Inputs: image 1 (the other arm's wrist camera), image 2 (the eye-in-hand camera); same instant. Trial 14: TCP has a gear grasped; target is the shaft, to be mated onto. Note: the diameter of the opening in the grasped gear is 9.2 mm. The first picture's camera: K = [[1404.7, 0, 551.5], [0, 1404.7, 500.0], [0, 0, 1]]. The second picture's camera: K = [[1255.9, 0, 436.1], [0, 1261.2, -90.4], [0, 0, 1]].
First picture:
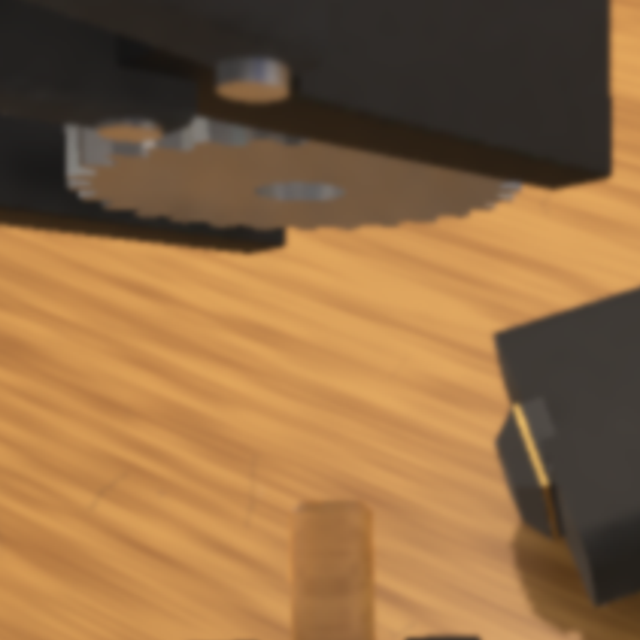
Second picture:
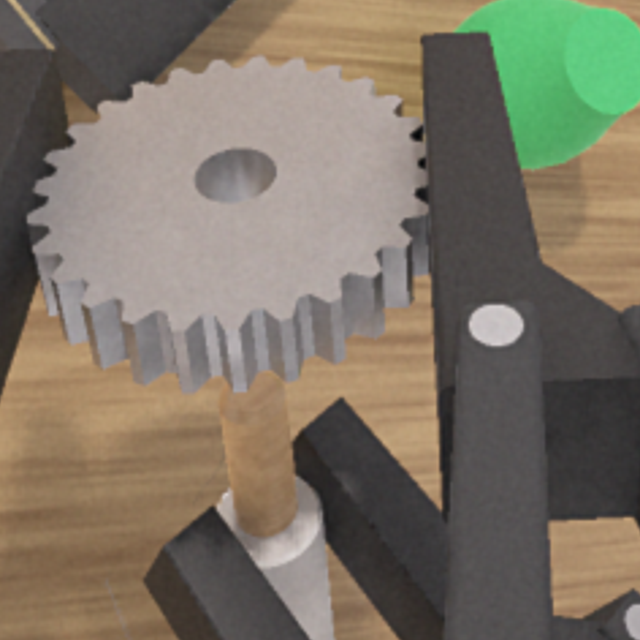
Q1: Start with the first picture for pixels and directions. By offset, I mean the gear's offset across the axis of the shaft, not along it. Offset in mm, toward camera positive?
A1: 4.8 mm
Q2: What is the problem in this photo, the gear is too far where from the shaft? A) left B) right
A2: A
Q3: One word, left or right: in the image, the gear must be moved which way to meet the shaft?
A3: right
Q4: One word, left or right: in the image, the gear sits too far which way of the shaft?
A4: left
